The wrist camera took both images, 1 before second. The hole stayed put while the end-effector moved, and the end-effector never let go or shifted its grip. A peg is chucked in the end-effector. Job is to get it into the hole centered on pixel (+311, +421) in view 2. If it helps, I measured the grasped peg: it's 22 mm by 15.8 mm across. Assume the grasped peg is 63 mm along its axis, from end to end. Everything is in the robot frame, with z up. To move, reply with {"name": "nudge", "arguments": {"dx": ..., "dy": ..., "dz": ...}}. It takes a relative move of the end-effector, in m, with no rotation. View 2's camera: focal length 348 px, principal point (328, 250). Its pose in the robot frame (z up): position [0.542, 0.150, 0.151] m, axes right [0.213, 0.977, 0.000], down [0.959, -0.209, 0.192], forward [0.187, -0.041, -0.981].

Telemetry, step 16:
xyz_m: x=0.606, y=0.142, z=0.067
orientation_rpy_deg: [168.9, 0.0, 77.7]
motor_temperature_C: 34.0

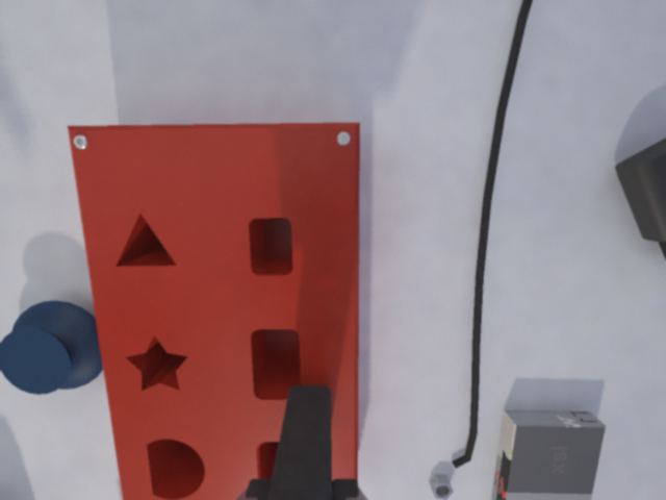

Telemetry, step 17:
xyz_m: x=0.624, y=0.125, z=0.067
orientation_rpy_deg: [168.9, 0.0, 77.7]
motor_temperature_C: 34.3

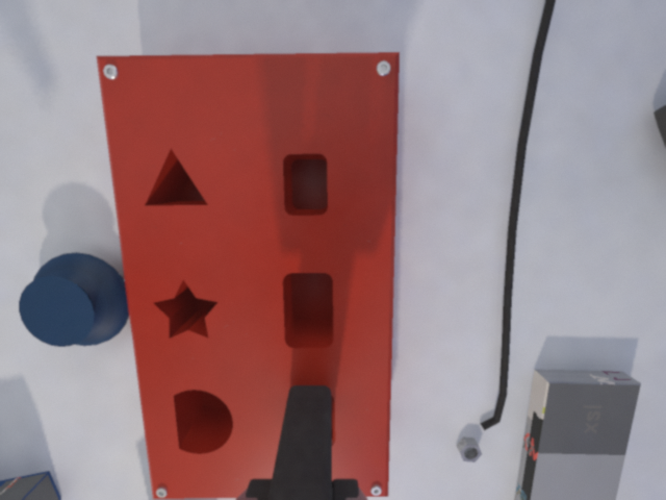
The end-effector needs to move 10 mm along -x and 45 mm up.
{"name": "nudge", "arguments": {"dx": -0.010, "dy": 0.000, "dz": 0.045}}

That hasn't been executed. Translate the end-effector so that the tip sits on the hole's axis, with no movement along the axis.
{"name": "nudge", "arguments": {"dx": 0.006, "dy": -0.001, "dz": 0.000}}

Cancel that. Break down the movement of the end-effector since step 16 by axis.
x=0.018, y=-0.017, z=0.000
